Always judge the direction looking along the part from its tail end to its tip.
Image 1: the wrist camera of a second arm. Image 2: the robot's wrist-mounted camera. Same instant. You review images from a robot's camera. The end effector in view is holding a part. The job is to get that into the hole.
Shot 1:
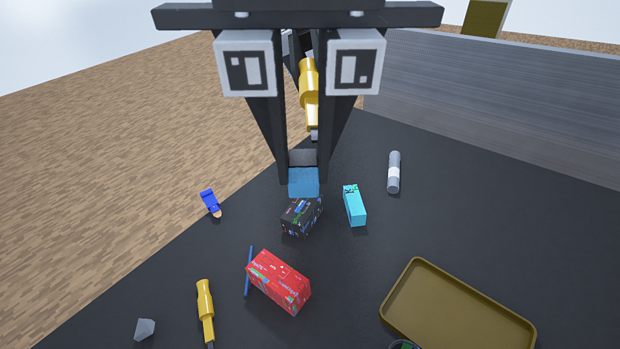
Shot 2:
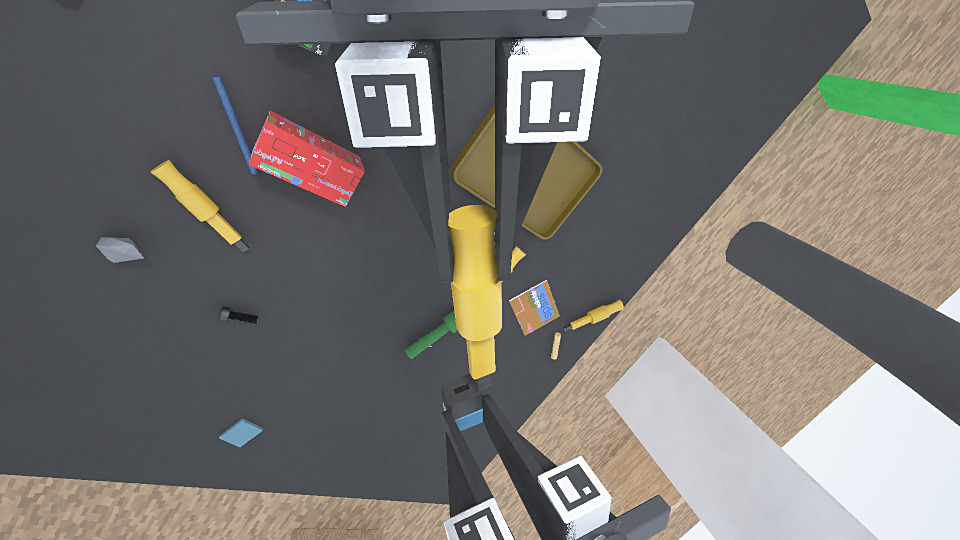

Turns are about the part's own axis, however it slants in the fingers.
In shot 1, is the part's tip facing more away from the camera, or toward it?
toward
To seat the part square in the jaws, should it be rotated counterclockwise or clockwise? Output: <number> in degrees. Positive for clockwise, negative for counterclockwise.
+22
